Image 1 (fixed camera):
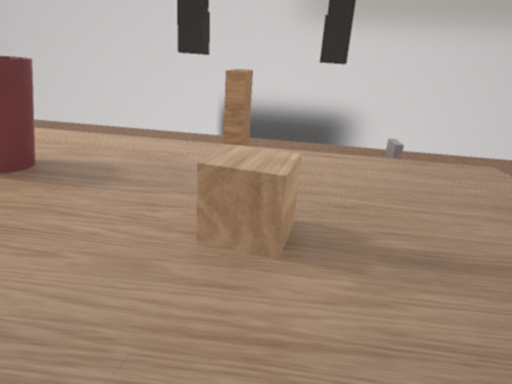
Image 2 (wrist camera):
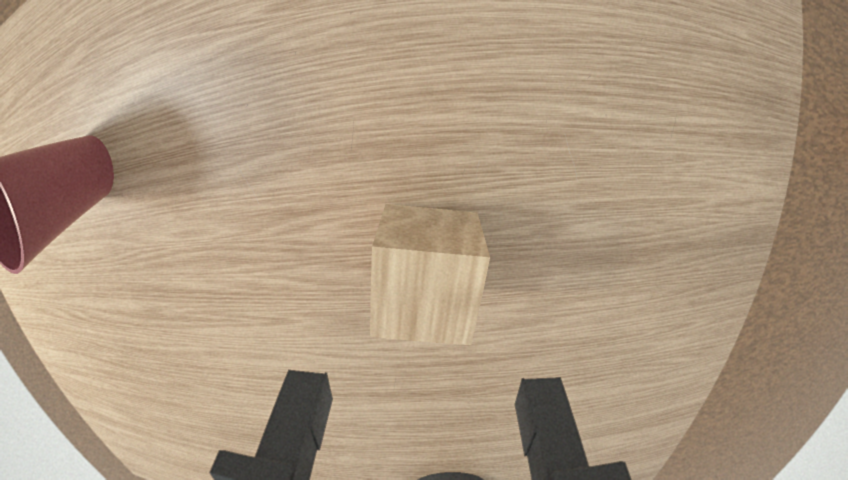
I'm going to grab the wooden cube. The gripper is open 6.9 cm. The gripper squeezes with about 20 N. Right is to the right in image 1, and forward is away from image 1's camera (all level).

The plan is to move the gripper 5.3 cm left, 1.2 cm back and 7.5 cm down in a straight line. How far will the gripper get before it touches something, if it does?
About 7.5 cm
